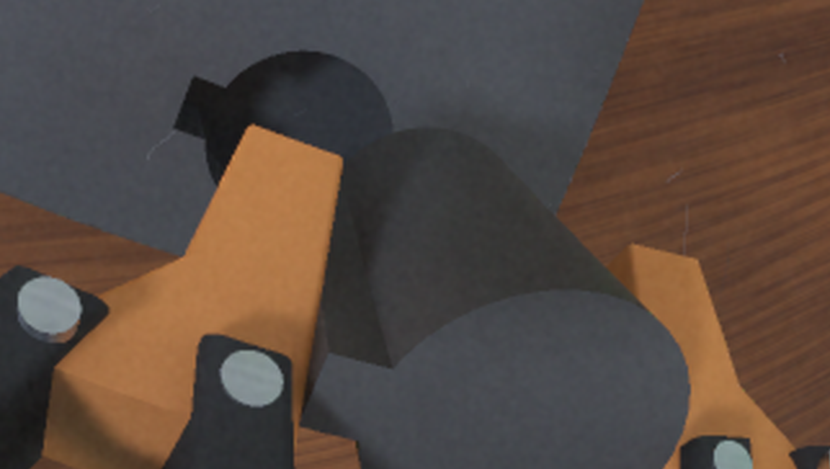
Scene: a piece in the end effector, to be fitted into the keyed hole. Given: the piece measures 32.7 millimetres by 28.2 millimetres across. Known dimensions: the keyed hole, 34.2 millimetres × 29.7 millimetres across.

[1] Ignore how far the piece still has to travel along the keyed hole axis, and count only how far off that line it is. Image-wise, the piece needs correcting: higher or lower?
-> Higher
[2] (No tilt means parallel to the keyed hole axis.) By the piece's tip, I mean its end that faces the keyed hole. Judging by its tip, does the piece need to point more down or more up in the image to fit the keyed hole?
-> up
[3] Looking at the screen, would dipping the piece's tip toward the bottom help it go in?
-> No
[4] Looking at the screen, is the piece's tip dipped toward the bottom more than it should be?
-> Yes
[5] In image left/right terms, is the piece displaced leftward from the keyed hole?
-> No
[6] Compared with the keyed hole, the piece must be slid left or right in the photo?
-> Left
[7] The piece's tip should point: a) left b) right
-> a
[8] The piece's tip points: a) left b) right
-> b
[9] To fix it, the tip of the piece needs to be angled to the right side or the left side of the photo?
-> It needs to be angled to the left side.
